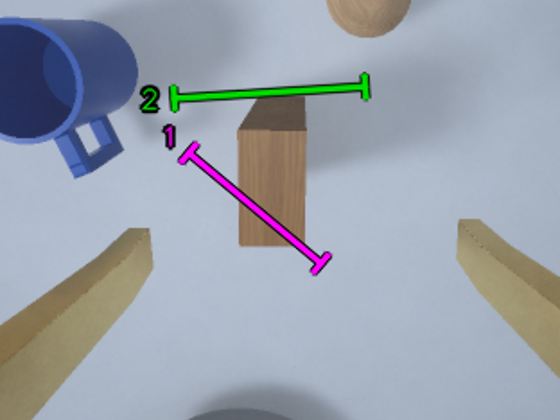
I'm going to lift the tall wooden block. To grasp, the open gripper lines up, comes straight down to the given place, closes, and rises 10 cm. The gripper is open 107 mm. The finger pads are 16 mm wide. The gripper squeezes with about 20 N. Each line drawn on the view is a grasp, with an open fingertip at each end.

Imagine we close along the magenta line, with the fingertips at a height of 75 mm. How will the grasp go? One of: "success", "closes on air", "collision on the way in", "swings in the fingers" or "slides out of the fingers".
slides out of the fingers
